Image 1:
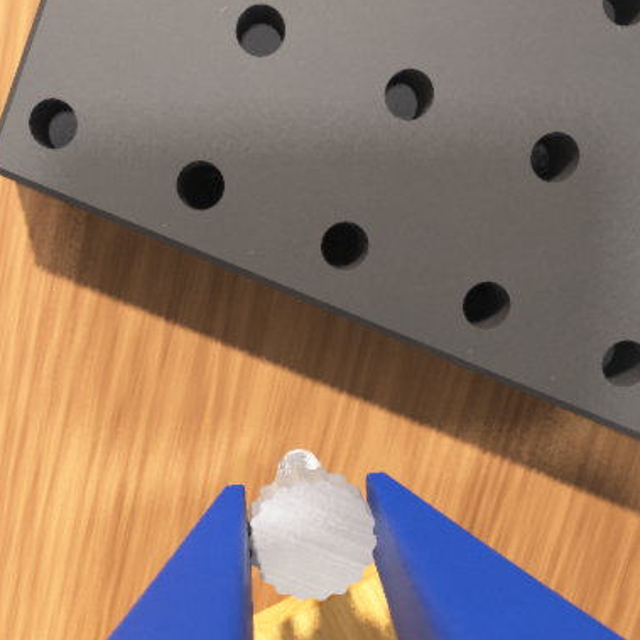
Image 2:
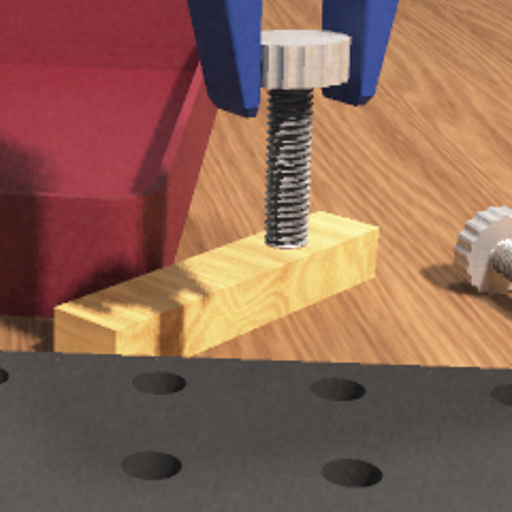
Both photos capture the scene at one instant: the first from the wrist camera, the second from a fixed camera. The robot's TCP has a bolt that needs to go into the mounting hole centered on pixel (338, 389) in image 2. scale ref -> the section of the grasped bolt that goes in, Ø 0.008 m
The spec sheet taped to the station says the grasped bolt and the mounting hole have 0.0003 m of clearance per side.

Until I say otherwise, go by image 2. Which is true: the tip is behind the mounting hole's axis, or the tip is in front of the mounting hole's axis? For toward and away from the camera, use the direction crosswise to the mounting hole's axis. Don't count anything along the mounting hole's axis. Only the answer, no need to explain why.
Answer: behind
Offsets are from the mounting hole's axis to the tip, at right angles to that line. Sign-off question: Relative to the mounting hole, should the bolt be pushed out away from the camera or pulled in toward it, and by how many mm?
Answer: In toward the camera, 38.3 mm
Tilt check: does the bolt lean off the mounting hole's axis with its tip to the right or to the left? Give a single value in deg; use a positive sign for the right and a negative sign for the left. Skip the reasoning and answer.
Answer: 2.5
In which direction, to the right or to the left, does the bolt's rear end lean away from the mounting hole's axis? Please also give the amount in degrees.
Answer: 2.5° left
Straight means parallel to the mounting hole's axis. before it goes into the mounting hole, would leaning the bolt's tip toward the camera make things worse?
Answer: yes
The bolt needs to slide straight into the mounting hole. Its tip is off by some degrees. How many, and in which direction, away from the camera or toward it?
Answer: 3.5 degrees, toward the camera.
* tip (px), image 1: x=299, y=470
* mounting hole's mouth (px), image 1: x=344, y=246
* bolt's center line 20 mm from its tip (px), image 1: x=306, y=508
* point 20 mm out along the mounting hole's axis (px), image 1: x=355, y=249
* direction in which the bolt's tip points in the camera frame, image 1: [0.01, -0.30, 0.95]
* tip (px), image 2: x=286, y=243
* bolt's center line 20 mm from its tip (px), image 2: x=289, y=126
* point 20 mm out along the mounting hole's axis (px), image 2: x=349, y=265
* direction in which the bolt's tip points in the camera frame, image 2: [0.02, 0.89, 0.46]
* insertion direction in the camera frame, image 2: [-0.02, 0.85, 0.52]
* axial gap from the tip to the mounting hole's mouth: 9.8 mm
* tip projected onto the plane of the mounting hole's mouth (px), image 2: x=282, y=296
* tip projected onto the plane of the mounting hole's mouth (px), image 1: x=296, y=457
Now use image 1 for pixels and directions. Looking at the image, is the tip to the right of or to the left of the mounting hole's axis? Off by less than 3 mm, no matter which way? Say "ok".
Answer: left
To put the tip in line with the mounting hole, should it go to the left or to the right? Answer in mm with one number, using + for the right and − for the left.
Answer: 8.0
